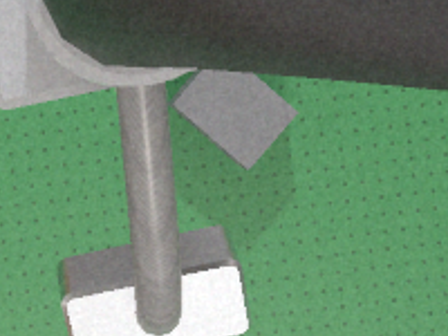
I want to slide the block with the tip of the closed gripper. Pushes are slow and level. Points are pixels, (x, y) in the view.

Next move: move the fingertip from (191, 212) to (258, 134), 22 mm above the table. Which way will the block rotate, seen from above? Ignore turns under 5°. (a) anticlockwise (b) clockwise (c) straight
a
